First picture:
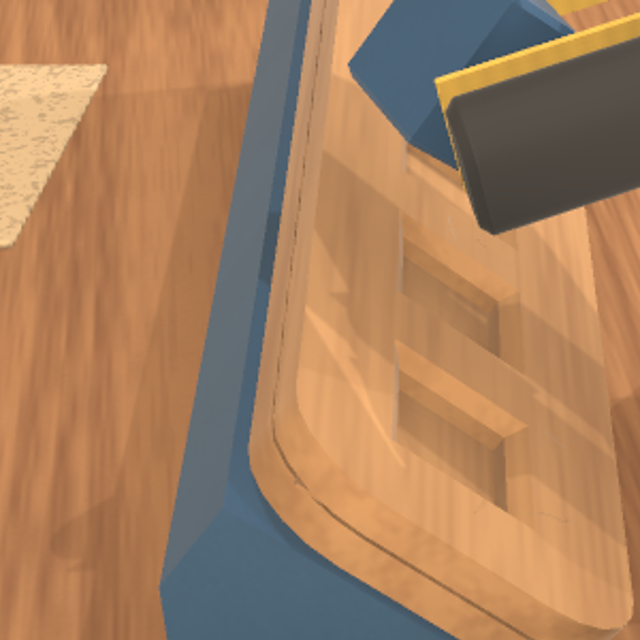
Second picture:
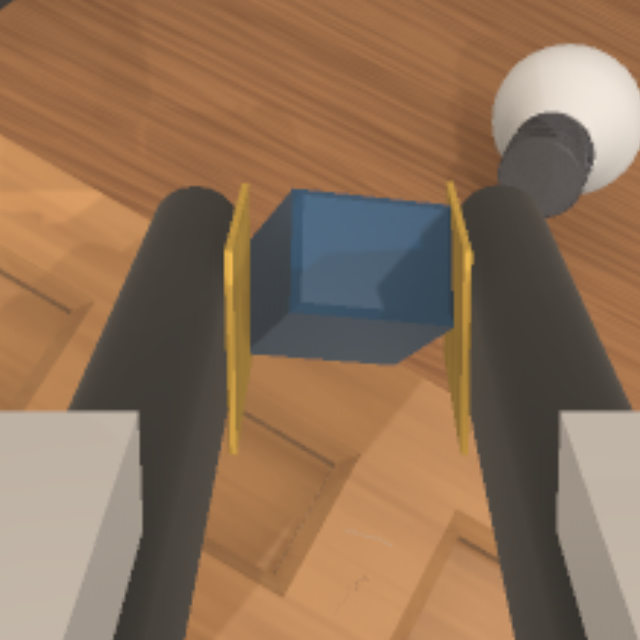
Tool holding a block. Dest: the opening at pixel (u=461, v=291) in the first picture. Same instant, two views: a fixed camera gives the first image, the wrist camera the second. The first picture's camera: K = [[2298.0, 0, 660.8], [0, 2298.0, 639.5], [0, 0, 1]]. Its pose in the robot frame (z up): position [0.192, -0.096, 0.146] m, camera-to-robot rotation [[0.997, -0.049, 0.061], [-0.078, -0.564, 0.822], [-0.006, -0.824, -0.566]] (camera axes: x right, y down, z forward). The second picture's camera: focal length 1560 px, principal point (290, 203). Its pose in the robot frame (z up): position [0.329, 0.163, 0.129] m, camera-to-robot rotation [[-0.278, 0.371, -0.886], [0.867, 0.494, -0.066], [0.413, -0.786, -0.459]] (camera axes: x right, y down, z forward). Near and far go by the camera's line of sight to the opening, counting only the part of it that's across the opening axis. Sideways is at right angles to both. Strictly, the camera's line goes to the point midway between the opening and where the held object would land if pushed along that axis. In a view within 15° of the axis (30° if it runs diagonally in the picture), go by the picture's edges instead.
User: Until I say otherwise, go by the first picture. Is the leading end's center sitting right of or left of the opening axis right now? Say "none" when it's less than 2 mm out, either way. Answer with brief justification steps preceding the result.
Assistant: Leading end at (411, 127), opening at (461, 291)
Gap along the axis ≈ 13.7 mm
Pushed straight in, it lands at (343, 214)
Its miss has a component of 139.5 px left
Scale that way ≈ 8.44 px/mm
Offset = 139.5 / 8.44 = 16.5 mm
So: Left

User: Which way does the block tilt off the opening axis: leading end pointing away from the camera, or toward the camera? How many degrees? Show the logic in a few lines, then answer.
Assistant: Leading end at (411, 127)
10 mm back along its center line: (462, 58)
If it were straight, that would be at (462, 61)
The difference has a component of 3.2 px away from the camera
At about 2.42 px/mm, that's 3.2 / 2.42 = 1.3 mm
Its back end leans asin(1.3 / 10) = 7° that way, so its leading end points toward the camera
So: Toward, 7°

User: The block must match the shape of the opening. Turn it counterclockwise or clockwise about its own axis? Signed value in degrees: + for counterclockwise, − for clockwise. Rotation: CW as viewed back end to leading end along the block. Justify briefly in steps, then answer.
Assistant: Across its leading end, its midline runs from (379, 109) to (442, 144)
Matched to the opening, that would run from (373, 100) to (448, 153)
So it's rolled about 28° counterclockwise
So: -28

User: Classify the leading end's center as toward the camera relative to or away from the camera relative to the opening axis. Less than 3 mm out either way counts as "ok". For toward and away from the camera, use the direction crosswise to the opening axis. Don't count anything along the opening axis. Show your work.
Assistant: The first picture: leading end at (411, 127), opening at (461, 291)
The second picture: leading end at (319, 305), opening at (234, 472)
Let g be the gap along the axis, d the offset away from the first picture's camera, and s the offset to the right in the first picture
s ≈ -16.5 mm
In the first picture it looks 10.9 mm out along the axis: 0.94 g + 0.35 d + 0.01 s = 10.9
In the second picture it looks -0.1 mm across the axis (right is positive): 0.96 d - 0.3 s = -0.1
Solving: g = 13.7 mm, d = -5.3 mm
So: Toward
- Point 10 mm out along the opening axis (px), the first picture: (510, 230)
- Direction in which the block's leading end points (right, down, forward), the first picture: [-0.62, 0.73, 0.28]
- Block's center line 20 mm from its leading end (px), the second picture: (374, 257)
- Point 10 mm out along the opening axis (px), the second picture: (244, 452)
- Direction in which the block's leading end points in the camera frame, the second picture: [-0.25, 0.29, 0.92]
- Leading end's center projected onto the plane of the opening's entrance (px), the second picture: (300, 342)
